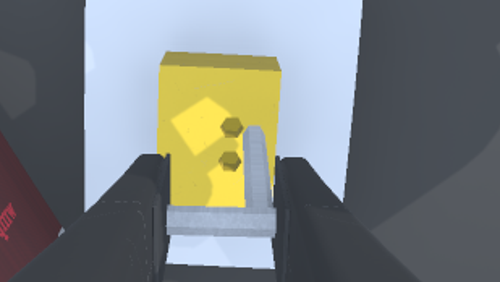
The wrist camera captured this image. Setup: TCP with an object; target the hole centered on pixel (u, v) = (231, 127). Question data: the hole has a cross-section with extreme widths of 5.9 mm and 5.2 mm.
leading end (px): (253, 134)
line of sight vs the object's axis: 19°
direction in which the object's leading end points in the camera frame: [0.02, -0.40, 0.92]
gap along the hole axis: 6 mm
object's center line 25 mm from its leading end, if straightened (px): (257, 167)
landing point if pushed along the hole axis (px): (253, 128)

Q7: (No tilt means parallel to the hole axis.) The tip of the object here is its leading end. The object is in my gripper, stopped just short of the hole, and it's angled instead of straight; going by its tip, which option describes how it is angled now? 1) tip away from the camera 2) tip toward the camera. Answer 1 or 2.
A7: 2

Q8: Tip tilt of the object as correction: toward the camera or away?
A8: As correction, the tip should be tilted 4° away from the camera.

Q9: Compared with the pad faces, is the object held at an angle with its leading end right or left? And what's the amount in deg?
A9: 0°

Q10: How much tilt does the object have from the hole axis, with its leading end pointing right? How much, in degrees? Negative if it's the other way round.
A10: 1

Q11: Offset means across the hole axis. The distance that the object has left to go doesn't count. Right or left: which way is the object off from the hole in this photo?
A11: It's off to the right.

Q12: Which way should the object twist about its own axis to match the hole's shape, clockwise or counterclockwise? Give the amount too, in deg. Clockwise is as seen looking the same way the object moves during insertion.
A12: 2° clockwise
